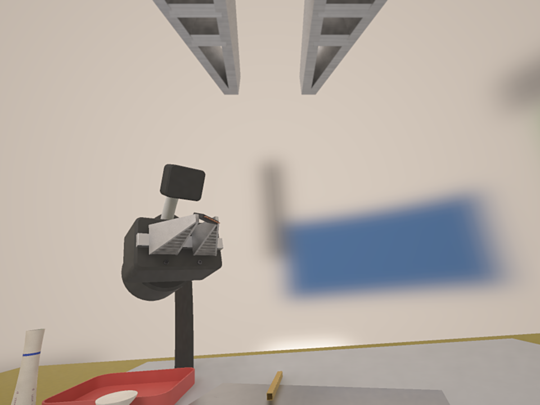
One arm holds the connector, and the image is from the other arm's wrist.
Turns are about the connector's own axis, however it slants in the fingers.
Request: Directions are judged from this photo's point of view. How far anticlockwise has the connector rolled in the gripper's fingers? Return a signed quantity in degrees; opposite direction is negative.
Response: -18
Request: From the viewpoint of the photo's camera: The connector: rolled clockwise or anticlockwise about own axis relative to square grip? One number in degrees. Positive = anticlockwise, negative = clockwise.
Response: -18
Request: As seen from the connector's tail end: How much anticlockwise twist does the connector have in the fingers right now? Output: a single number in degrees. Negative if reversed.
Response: +18
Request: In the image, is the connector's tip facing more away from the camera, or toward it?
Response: toward
